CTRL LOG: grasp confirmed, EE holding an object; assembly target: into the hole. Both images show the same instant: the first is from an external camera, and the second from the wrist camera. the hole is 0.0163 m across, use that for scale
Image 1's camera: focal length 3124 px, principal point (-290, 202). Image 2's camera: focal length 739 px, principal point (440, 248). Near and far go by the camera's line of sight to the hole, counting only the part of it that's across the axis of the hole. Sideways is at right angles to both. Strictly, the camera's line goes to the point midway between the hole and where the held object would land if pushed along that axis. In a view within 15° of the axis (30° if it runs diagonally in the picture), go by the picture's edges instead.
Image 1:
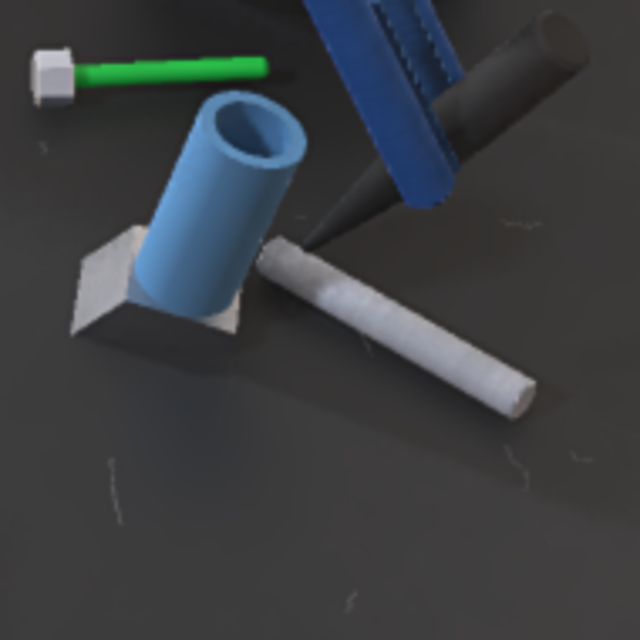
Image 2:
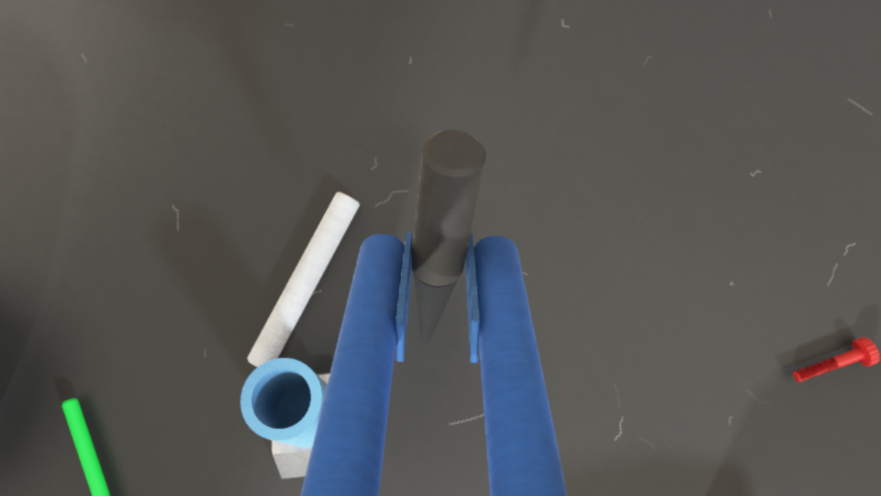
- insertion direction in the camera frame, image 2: [-0.01, 0.30, 0.95]
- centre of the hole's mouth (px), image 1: (252, 129)
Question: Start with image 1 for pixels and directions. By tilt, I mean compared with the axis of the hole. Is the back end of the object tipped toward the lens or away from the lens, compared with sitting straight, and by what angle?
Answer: Toward the lens, 2.9°
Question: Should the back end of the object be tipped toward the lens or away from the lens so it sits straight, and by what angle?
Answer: Away from the lens, 2.9°
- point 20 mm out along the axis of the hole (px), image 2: (265, 389)
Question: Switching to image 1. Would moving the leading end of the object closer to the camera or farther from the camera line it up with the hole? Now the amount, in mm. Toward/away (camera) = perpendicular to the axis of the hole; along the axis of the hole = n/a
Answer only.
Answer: farther, 38 mm
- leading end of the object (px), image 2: (425, 339)
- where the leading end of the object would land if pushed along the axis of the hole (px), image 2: (426, 345)
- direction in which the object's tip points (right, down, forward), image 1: [-0.47, 0.50, 0.73]
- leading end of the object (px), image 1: (305, 249)
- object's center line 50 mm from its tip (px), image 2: (443, 226)
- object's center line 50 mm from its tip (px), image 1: (476, 110)
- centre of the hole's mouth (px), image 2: (281, 398)
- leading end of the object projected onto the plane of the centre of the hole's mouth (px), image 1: (290, 280)
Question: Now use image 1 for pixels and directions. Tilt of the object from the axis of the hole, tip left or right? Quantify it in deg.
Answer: left, 18.9°
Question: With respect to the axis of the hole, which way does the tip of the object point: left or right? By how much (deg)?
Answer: left, 18.9°
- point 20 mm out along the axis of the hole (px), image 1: (286, 56)
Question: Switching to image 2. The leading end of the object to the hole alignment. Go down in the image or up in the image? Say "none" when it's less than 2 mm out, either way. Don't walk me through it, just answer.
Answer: down
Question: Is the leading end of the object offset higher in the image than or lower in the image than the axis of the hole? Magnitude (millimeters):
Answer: higher, 15 mm
